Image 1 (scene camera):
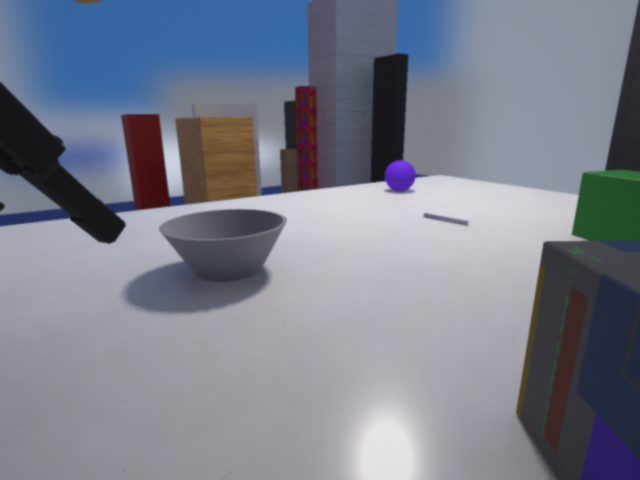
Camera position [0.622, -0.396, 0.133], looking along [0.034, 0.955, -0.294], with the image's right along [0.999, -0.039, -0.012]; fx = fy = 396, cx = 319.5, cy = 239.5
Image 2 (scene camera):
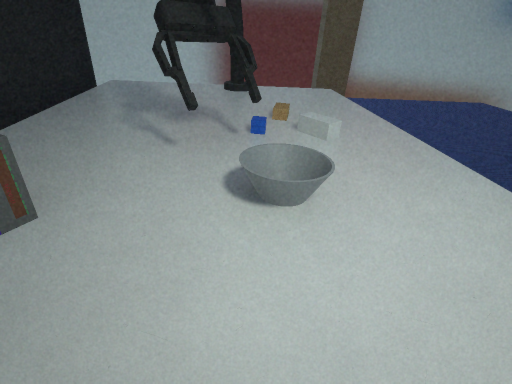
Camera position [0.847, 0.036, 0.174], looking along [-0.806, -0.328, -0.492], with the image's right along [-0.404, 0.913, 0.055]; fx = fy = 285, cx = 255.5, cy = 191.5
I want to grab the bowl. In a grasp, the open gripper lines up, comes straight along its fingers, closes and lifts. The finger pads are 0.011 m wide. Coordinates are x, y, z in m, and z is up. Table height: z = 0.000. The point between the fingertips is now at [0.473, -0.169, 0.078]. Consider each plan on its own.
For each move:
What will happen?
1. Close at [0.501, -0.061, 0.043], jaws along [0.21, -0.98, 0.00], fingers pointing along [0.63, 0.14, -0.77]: It slips out as the fingers close.
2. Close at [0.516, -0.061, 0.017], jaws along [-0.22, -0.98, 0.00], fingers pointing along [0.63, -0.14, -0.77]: A finger hits the bowl on the way in.
